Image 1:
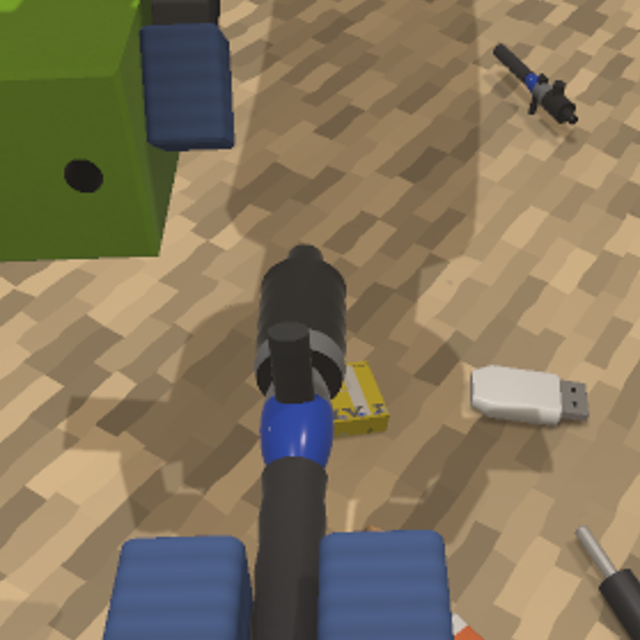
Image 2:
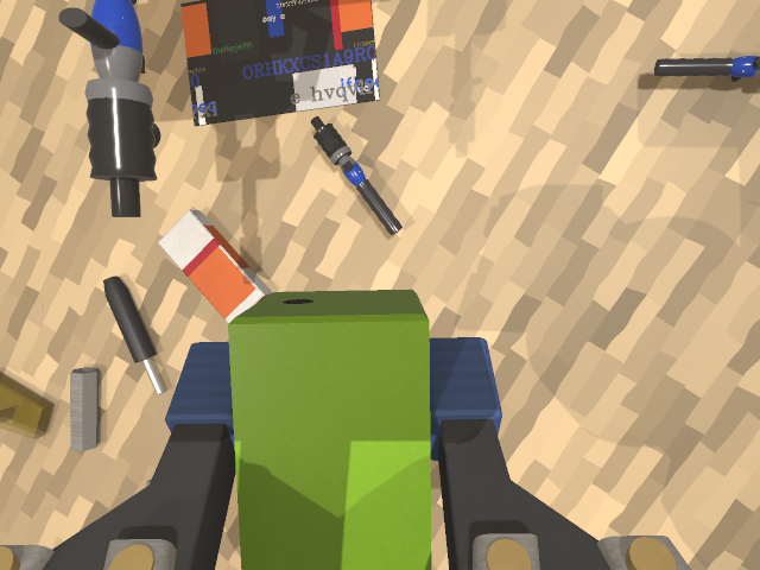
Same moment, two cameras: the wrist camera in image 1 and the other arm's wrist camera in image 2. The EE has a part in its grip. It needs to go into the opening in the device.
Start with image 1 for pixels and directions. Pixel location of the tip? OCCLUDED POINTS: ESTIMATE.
(305, 258)

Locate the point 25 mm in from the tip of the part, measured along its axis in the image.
(297, 412)

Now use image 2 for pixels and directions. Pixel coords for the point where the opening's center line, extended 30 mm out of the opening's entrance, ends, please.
(290, 103)

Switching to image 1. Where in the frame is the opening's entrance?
(83, 176)

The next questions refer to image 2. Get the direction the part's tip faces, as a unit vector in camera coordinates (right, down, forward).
[0.01, 1.00, 0.10]

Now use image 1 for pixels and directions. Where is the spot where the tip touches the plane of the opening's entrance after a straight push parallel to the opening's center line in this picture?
(307, 192)

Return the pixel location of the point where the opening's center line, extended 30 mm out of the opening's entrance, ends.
(34, 333)

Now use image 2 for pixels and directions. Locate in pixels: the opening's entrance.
(298, 301)

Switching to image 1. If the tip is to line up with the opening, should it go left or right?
Left

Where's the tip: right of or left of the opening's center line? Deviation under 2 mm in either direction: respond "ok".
Right

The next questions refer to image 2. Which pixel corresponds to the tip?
(126, 217)

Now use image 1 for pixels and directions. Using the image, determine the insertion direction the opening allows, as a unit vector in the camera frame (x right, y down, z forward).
[0.00, -0.73, 0.69]

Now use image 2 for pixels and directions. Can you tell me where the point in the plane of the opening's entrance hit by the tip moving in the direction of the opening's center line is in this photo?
(133, 301)

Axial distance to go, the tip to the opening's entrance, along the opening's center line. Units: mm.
13.7 mm

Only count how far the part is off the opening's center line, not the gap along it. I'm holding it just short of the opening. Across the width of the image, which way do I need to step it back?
To the right.
